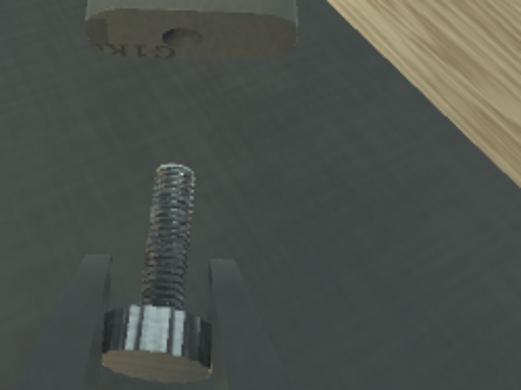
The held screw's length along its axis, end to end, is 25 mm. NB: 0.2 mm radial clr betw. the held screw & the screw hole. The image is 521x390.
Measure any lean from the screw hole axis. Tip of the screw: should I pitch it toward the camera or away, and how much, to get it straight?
Toward, 6°
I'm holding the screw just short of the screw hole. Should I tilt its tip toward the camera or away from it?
Toward the camera.
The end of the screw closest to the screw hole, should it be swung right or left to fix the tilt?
It should be swung left.
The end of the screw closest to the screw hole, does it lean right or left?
It leans right.
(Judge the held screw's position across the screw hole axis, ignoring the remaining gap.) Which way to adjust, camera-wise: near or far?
Near.
